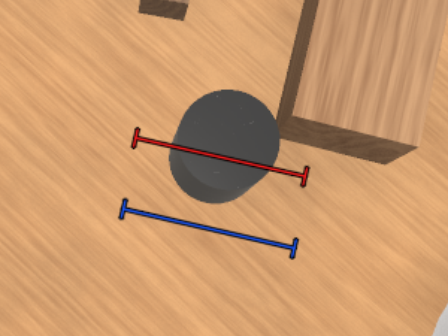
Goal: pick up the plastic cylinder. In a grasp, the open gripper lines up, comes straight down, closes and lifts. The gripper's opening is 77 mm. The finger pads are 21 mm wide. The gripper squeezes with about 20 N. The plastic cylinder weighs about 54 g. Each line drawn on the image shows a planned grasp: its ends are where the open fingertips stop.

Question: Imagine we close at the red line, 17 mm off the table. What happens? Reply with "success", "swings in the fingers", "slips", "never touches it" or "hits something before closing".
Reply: success
